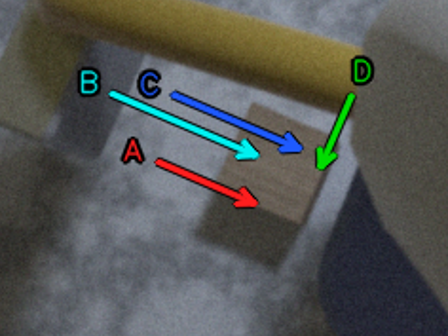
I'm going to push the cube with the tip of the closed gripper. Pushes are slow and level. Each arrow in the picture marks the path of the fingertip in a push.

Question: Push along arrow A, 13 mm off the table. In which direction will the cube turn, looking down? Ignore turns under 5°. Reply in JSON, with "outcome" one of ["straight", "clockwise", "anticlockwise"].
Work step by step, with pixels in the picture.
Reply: The push goes from (158, 162) to (253, 203).
In the picture, it goes mostly right.
The center of mass is at (279, 166).
The push's line passes below the center of mass.
Pushing right, below the center of mass, turns it counterclockwise.
Answer: {"outcome": "anticlockwise"}
